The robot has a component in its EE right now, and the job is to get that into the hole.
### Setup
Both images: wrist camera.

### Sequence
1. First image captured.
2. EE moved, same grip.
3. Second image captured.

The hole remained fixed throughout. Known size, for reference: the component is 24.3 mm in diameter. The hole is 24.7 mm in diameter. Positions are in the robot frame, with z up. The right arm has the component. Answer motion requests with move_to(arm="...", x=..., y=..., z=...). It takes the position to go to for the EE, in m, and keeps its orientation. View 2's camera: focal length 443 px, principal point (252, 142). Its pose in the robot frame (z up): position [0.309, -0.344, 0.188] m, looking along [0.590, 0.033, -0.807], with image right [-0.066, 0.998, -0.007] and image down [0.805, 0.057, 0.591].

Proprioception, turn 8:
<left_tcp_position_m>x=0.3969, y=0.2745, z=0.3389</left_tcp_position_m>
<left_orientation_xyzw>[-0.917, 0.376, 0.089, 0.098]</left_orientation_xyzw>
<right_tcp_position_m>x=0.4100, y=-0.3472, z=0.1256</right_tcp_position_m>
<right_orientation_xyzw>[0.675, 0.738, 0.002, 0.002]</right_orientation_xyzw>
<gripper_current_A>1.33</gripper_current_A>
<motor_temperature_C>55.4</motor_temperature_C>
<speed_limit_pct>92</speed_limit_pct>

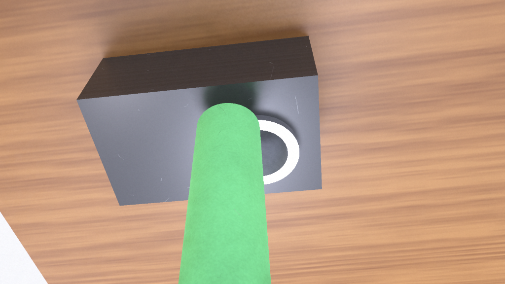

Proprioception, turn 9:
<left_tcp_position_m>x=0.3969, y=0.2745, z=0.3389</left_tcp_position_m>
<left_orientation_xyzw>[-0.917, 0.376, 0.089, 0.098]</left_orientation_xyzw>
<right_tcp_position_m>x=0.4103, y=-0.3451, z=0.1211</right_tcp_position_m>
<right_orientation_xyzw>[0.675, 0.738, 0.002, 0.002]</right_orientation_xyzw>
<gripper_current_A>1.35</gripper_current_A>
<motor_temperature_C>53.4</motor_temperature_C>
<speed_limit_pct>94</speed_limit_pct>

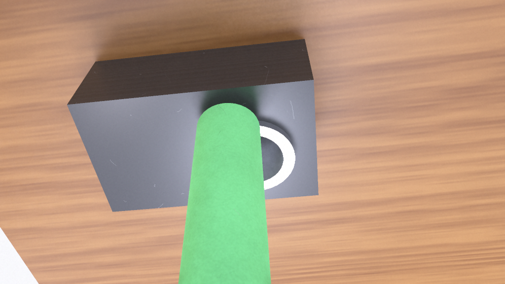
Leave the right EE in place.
move_to(arm="right", x=0.4103, y=-0.3451, z=0.1211)
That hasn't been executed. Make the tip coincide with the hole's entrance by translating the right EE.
move_to(arm="right", x=0.4264, y=-0.3343, z=0.1204)
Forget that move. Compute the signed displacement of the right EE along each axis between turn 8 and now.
x=0.0003, y=0.0021, z=-0.0045
